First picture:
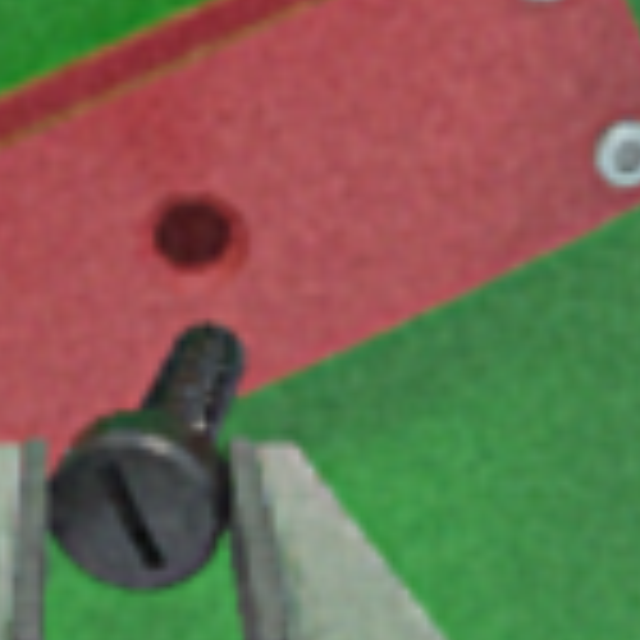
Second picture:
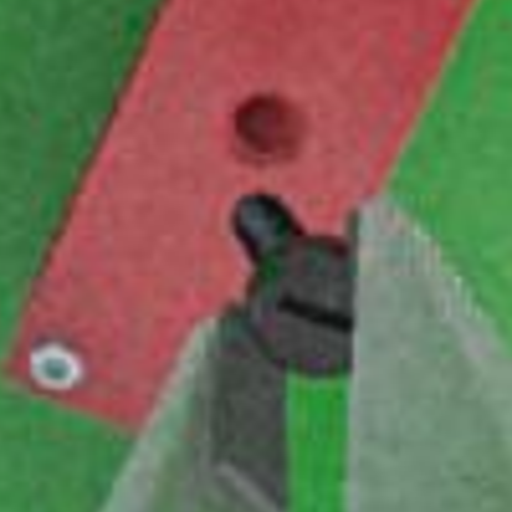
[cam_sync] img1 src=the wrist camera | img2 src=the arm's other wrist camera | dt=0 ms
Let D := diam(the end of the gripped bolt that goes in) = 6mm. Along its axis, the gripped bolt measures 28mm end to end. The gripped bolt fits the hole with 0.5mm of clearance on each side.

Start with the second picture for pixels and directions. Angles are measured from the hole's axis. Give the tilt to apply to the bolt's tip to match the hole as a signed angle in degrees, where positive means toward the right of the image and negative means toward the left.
+10°

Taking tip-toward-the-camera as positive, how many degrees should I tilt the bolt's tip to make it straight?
8 degrees

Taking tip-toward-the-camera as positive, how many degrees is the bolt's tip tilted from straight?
-8 degrees
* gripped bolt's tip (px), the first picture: (210, 355)
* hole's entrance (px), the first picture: (193, 244)
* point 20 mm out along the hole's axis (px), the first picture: (206, 328)
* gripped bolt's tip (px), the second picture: (260, 218)
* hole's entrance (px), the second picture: (263, 128)
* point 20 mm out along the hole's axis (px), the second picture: (262, 199)
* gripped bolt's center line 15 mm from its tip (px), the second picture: (291, 265)
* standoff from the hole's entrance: 25.0 mm
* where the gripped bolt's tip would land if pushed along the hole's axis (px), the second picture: (262, 126)
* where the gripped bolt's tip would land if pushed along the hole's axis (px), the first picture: (193, 246)

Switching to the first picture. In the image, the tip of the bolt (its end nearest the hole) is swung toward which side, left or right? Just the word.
right
